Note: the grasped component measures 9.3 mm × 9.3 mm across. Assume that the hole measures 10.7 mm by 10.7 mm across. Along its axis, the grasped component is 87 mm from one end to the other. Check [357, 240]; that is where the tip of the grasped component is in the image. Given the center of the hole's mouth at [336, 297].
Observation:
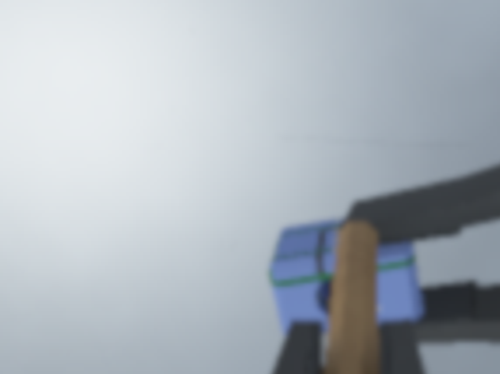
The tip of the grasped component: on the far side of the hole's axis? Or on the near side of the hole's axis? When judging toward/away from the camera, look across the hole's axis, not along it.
near side
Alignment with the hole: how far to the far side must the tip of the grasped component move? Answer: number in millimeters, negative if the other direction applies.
15.4
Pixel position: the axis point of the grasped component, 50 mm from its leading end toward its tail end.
[353, 334]
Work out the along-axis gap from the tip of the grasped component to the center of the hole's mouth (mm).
0.2 mm
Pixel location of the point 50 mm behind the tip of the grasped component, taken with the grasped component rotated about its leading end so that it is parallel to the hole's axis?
[353, 331]
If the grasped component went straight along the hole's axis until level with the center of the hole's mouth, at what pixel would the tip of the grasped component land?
[357, 240]
